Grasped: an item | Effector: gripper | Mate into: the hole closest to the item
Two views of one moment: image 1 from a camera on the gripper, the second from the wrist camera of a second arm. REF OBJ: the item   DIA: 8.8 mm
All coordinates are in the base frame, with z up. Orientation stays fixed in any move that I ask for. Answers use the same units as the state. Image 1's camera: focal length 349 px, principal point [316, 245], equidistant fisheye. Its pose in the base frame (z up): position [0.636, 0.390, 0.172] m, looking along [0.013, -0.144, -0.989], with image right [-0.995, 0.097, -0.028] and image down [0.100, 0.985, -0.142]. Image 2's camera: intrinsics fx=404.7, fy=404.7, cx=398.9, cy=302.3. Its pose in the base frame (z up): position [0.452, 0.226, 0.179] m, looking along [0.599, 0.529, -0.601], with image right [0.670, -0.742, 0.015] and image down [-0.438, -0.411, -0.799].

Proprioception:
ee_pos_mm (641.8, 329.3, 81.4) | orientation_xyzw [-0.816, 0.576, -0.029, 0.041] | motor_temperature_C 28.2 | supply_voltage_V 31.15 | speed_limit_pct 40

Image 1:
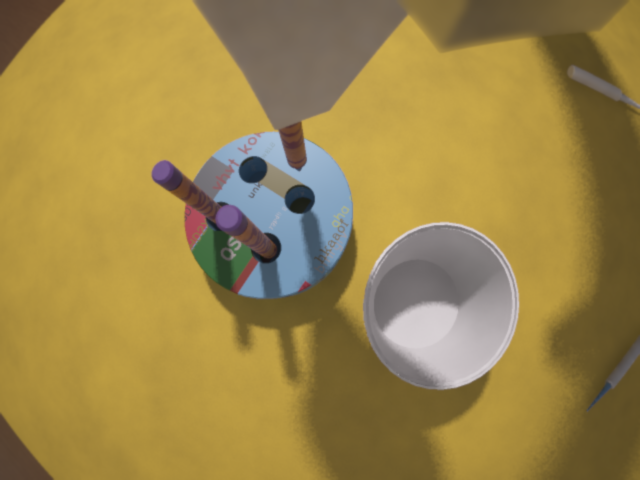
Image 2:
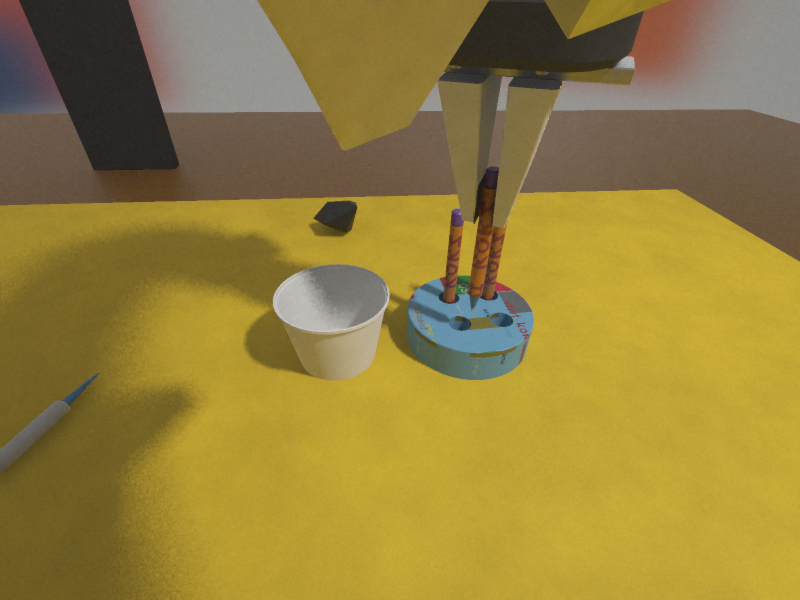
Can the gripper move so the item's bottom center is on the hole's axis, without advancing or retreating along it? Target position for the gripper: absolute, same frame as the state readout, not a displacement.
(643.7, 338.6, 81.4)
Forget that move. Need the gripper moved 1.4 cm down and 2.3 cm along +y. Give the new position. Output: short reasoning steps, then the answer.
Now at (641.8, 329.3, 81.4)
Move by (0.0, 23.0, -14.0)
x: 641.8 + 0.0 = 641.8
y: 329.3 + 23.0 = 352.3
z: 81.4 - 14.0 = 67.4
So: (641.8, 352.3, 67.4)
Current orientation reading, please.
[-0.816, 0.576, -0.029, 0.041]
